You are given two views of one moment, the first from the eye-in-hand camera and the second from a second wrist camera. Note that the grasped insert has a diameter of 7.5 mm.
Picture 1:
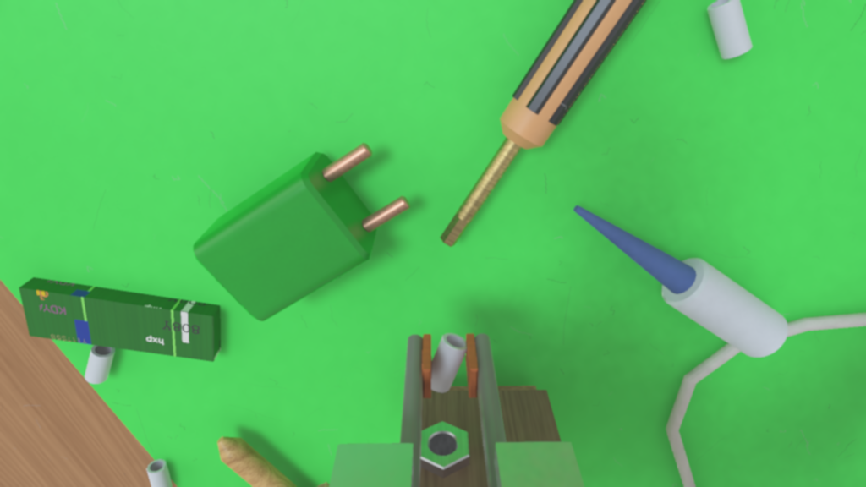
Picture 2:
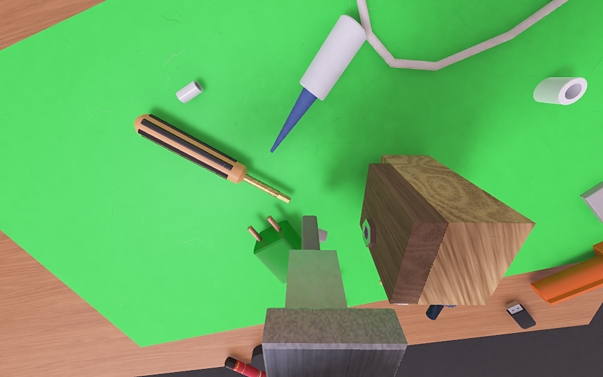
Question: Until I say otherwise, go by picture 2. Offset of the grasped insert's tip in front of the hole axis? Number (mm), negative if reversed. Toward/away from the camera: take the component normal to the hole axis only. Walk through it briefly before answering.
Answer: Picture 2: tip at (325, 236), hole at (365, 232)
Picture 1: tip at (437, 382), hole at (442, 443)
Let g be the gap along the axis, d the offset away from picture 2's camera, and s the offset downward in picture 2
s ≈ 2.6 mm
In picture 2 it looks 24.6 mm out along the axis: 0.96 g + 0.28 d = 24.6
In picture 1 it looks -1.4 mm across the axis (right is positive): -0.65 d - 0.76 s = -1.4
Solving: g = 25.9 mm, d = -0.9 mm
=> 0.9
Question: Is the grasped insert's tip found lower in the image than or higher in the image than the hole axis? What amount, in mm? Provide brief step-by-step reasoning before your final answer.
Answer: Tip at (325, 236), hole at (365, 232)
Gap along the axis ≈ 25.9 mm
Pushed straight in, it lands at (366, 237)
Its miss has a component of 4.2 px toward the bottom of the picture
Scale that way ≈ 1.63 px/mm
Offset = 4.2 / 1.63 = 2.6 mm
=> Lower, 2.6 mm
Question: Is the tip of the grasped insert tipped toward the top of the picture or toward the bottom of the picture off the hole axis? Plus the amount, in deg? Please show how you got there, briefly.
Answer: Tip at (325, 236)
10 mm back along its center line: (310, 231)
If it were straight, that would be at (309, 236)
The difference has a component of 5.2 px toward the top of the picture
At about 1.64 px/mm, that's 5.2 / 1.64 = 3.2 mm
Its back end leans asin(3.2 / 10) = 19° that way, so its tip points toward the bottom of the picture
=> Down, 19°
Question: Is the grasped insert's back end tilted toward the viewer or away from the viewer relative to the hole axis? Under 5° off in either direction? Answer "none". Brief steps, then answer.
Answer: If it were straight, the grasped insert would be seen about 84° from end-on
It's seen about 74° from end-on
Its back end leans 84 - 74 = 10° toward the viewer, so its tip points away from the viewer
=> Toward
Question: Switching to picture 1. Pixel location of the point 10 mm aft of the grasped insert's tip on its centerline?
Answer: (449, 354)
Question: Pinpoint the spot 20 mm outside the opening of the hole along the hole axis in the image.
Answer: (442, 393)
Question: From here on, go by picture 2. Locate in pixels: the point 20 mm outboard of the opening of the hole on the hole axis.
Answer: (334, 232)
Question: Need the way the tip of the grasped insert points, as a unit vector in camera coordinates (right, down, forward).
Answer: [0.93, 0.35, 0.10]
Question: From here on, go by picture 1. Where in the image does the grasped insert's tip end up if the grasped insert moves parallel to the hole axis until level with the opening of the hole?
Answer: (438, 449)
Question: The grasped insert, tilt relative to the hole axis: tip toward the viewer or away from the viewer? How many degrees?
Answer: Toward, 4°
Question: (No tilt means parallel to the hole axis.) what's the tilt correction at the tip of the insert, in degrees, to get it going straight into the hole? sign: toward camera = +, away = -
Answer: -4°
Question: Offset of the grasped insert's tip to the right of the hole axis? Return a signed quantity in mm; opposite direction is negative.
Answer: -1.5
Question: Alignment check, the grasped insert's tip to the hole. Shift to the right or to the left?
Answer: Right
